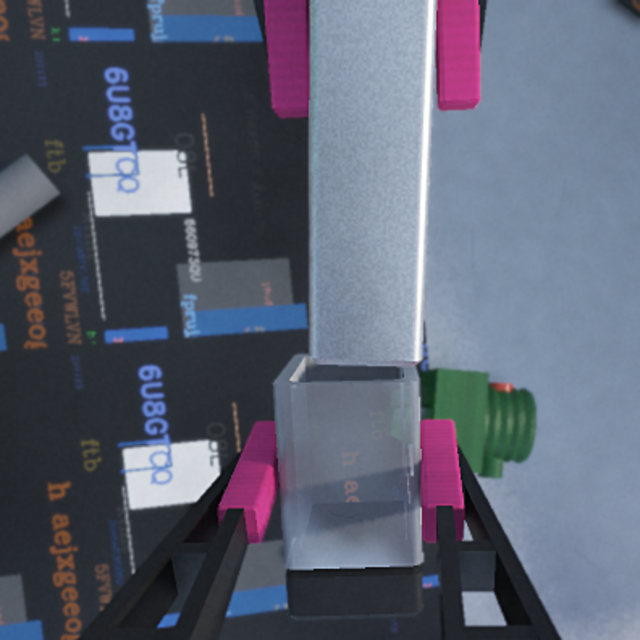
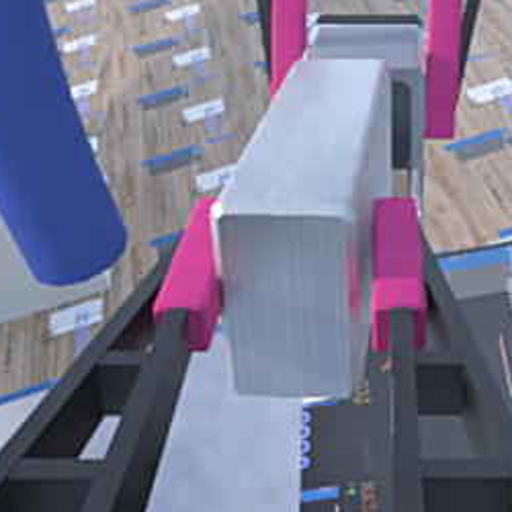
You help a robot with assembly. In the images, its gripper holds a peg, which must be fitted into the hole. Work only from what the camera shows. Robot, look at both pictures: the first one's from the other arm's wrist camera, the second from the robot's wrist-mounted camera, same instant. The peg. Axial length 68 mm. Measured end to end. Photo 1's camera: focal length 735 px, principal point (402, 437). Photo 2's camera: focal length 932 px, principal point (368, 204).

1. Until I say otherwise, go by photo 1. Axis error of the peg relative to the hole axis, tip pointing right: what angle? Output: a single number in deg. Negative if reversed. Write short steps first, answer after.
Tip at (366, 353)
50 mm back along its center line: (372, 61)
If it were straight, that would be at (356, 61)
The difference has a component of 16.3 px right
At about 5.85 px/mm, that's 16.3 / 5.85 = 2.8 mm
Its rear end leans asin(2.8 / 50) = 3° that way, so its tip points left
=> -3
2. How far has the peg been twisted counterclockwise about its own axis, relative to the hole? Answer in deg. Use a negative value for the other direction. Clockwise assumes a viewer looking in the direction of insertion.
1
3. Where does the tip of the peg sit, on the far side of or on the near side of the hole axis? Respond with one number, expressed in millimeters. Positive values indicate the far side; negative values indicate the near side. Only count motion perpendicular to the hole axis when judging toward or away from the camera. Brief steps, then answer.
Photo 1: tip at (366, 353), hole at (350, 366)
Photo 2: tip at (343, 132), hole at (361, 155)
Let g be the gap along the axis, d the offset away from photo 1's camera, and s the offset to the right in photo 1
s ≈ 3.2 mm
In photo 1 it looks 2.3 mm out along the axis: 0.99 g + 0.16 d = 2.3
In photo 2 it looks -4.2 mm out along the axis: 0.38 g + 0.91 d + 0.14 s = -4.2
Solving: g = 3.4 mm, d = -6.5 mm
=> -6.5
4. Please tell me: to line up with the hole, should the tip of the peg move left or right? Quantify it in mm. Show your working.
Tip at (366, 353), hole at (350, 366)
Gap along the axis ≈ 3.4 mm
Pushed straight in, it lands at (366, 371)
Its miss has a component of 16.5 px right
Scale that way ≈ 5.17 px/mm
Offset = 16.5 / 5.17 = 3.2 mm
=> 3.2 mm left
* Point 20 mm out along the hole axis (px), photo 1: (345, 262)
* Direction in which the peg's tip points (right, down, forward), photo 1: [-0.03, 0.97, 0.26]
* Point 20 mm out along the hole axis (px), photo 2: (357, 195)
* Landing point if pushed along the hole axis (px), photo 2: (344, 126)
